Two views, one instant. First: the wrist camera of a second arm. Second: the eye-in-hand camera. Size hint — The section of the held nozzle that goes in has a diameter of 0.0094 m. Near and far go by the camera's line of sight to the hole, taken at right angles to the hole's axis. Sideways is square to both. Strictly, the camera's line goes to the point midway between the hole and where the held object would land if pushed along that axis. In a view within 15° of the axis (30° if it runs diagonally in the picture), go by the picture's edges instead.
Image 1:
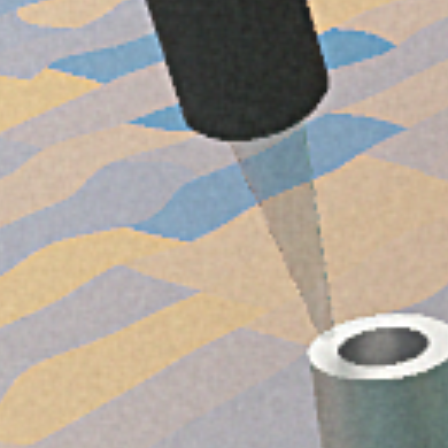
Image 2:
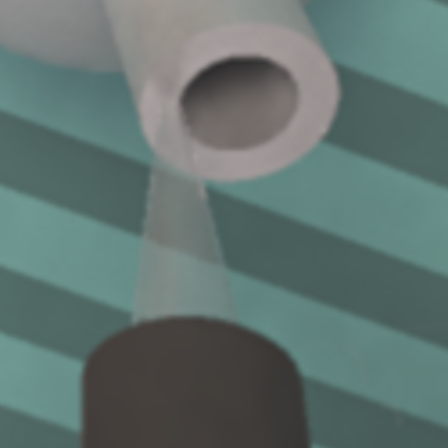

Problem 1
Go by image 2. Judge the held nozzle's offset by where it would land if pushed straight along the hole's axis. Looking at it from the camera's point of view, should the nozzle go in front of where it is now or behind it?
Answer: behind

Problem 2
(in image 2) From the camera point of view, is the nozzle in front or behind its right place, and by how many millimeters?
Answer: In front, 3.1 mm

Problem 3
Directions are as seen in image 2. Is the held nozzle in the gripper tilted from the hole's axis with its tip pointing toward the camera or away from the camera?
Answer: toward

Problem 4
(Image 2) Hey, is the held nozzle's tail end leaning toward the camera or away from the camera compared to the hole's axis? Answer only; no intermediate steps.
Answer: away

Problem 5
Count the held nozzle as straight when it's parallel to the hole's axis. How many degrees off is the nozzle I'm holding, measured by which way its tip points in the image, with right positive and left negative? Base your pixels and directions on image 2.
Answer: 10.1°

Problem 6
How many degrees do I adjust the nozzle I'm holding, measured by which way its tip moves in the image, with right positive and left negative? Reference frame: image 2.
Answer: -10.1°

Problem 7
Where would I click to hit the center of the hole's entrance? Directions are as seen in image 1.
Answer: (383, 346)

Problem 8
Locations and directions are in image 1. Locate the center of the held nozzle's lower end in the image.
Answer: (327, 334)

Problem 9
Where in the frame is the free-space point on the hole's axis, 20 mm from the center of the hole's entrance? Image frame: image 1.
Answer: (364, 182)

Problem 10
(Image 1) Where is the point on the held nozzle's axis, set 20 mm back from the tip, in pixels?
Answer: (283, 187)

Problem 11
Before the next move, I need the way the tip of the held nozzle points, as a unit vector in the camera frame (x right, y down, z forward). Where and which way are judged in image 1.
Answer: [0.19, 0.69, 0.70]

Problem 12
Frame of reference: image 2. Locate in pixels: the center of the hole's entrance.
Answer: (238, 103)

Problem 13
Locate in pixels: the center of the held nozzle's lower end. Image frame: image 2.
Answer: (170, 108)

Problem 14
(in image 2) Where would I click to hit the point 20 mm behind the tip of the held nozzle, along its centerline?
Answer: (182, 273)

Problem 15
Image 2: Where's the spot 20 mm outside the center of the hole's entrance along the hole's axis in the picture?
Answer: (293, 238)

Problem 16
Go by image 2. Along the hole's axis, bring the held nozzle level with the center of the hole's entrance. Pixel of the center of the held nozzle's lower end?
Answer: (167, 98)

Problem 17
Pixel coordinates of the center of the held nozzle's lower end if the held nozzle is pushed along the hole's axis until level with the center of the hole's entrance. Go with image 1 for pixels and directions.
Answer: (329, 347)
